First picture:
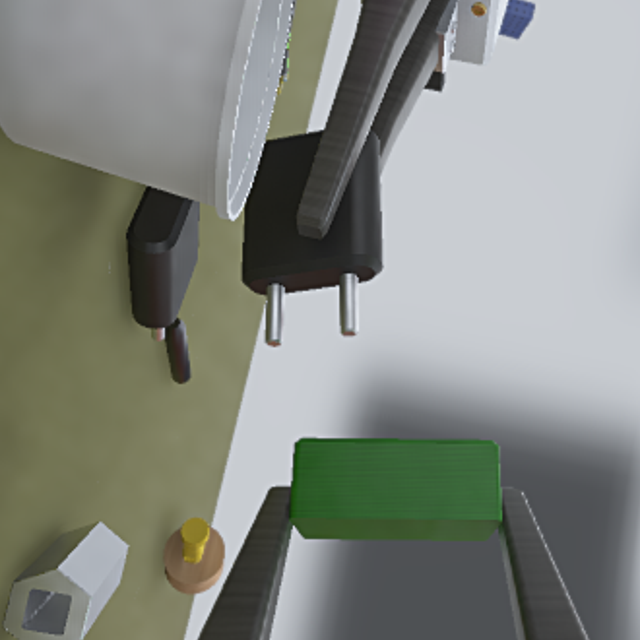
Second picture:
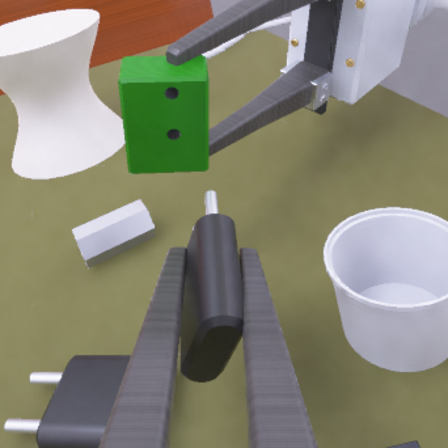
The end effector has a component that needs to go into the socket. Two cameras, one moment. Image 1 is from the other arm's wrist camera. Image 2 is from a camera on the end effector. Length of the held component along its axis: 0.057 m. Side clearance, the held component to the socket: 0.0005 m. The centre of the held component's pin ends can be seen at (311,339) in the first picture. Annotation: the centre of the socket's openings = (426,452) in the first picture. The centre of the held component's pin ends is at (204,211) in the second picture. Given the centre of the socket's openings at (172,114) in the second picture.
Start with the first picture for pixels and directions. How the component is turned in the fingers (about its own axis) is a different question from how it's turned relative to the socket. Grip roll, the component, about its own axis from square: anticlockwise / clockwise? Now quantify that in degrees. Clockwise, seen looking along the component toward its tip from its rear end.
14.1° clockwise
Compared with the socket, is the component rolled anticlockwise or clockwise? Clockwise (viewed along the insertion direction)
clockwise
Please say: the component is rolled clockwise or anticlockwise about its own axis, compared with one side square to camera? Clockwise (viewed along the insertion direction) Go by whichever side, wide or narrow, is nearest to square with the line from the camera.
clockwise
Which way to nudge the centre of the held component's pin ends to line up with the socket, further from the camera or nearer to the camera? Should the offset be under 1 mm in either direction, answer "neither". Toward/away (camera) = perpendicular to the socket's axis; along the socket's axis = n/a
further
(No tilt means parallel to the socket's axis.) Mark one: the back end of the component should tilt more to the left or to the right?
right
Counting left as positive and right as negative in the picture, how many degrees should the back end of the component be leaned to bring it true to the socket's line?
-2.9°
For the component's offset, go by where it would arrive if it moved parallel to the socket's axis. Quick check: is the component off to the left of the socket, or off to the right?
It's off to the left.
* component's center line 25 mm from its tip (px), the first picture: (312,247)
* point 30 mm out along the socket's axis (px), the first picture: (426,335)
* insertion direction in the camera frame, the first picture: [-0.01, 0.91, -0.42]
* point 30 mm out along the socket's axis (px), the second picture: (172,164)
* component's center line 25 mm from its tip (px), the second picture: (207,265)
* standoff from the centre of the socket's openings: 24 mm
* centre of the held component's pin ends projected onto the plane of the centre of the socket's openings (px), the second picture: (201,169)
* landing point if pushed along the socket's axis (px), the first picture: (304,439)
